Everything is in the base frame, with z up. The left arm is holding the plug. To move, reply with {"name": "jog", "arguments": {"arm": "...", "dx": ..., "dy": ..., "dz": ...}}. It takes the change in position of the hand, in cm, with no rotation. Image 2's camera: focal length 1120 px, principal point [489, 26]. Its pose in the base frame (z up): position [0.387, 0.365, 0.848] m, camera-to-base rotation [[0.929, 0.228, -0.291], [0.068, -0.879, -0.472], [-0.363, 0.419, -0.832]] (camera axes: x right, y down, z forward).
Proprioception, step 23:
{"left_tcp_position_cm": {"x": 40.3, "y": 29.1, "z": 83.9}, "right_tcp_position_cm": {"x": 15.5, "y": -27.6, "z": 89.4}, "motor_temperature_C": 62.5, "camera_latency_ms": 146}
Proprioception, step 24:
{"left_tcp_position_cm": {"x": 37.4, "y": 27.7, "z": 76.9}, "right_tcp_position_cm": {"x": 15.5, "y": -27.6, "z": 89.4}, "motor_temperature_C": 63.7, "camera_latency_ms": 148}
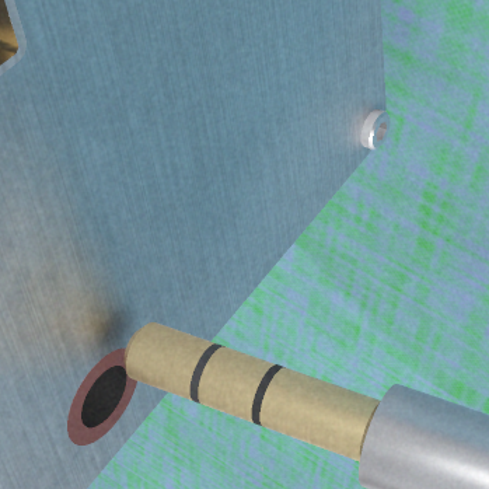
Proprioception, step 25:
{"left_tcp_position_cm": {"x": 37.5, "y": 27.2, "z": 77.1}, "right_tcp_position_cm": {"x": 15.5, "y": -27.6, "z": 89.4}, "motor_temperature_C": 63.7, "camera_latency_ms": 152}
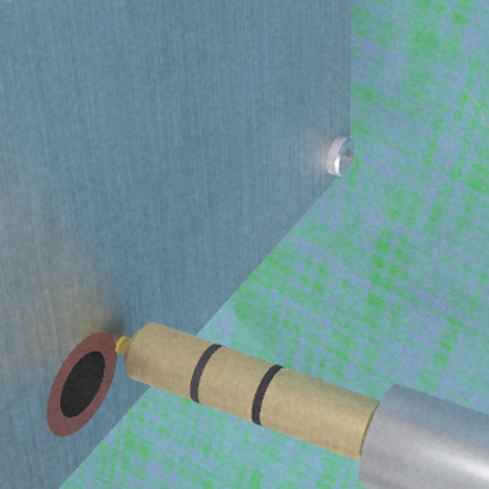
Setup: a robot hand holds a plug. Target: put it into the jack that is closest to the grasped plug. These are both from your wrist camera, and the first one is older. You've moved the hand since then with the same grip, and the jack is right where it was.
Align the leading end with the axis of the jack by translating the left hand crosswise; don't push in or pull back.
{"name": "jog", "arguments": {"arm": "left", "dx": 0.0, "dy": 0.0, "dz": 0.7}}

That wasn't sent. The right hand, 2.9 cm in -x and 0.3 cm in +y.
{"name": "jog", "arguments": {"arm": "right", "dx": -2.9, "dy": 0.3, "dz": 0.0}}
